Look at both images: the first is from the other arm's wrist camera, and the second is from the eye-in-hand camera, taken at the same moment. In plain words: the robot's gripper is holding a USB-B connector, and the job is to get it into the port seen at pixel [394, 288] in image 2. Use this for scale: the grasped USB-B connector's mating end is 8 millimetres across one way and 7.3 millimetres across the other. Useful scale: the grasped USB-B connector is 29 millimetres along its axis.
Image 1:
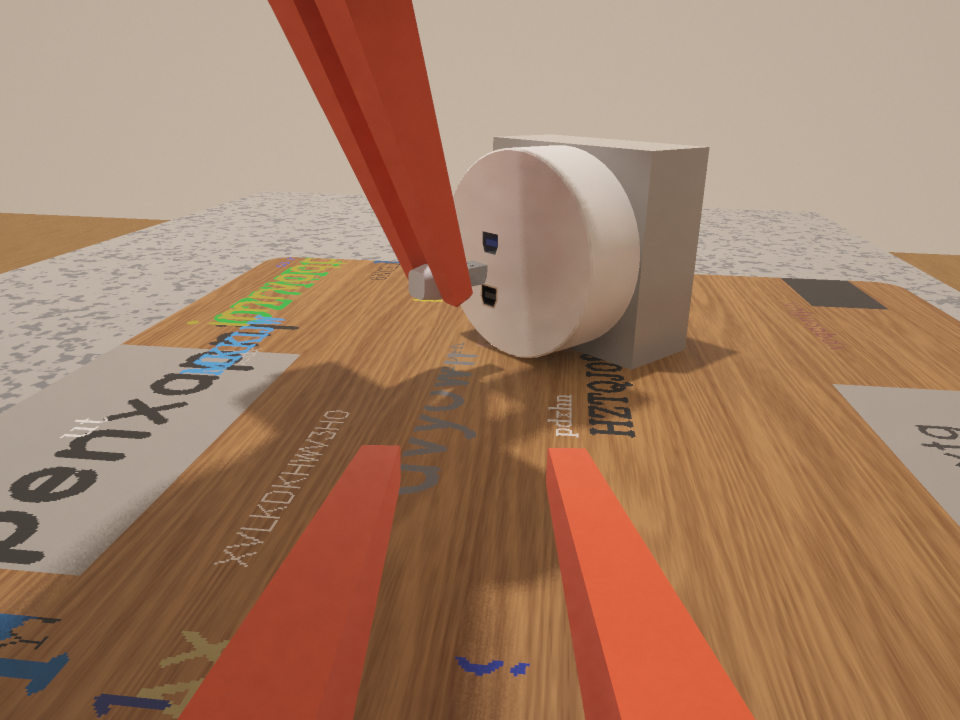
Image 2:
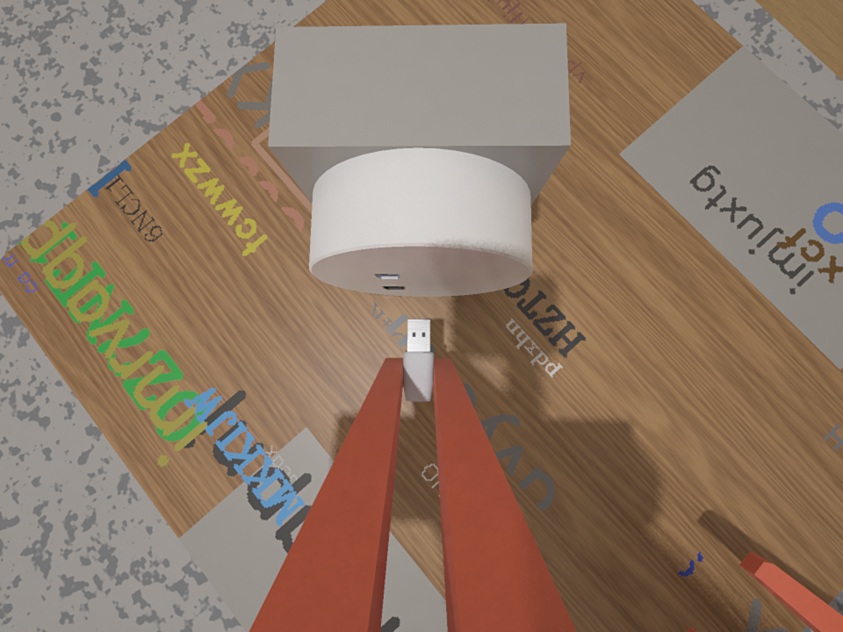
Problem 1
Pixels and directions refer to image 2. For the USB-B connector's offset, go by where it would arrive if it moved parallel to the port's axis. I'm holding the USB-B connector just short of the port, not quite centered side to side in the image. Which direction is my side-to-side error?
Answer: Rightward.

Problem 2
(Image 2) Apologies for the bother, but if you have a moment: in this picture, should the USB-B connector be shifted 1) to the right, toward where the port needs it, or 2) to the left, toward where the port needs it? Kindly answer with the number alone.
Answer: 2

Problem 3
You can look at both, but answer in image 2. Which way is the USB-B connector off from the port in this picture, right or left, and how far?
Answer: Right, 10 mm

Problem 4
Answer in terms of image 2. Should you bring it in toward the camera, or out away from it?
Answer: Out away from it

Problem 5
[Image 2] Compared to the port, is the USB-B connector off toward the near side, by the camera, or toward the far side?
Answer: Toward the near side, 15 mm.
